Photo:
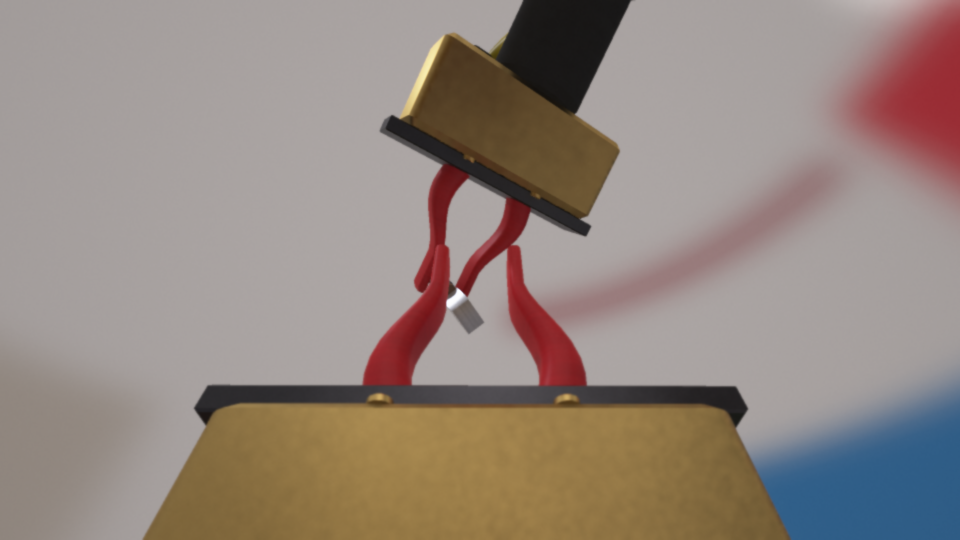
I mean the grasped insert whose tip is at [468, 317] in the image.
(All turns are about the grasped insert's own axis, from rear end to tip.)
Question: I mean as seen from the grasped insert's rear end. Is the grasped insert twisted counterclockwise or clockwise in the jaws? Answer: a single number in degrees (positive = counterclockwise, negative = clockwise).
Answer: 31
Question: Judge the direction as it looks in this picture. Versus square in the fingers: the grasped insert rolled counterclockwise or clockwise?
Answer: Clockwise
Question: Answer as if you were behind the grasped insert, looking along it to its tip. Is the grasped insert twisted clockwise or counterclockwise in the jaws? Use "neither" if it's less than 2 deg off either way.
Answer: Counterclockwise
